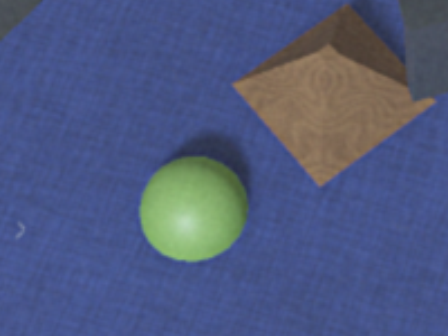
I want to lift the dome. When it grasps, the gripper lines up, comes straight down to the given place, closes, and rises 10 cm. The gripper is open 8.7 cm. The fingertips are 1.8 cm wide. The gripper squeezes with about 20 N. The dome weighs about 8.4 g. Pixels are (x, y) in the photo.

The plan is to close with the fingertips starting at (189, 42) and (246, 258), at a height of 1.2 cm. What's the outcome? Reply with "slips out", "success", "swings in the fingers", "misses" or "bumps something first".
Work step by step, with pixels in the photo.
Way in: clear.
The fingers overlap it by 0.6 cm from their tips.
They meet a corner or a slope.
That's too steep for friction to hold.
Answer: slips out
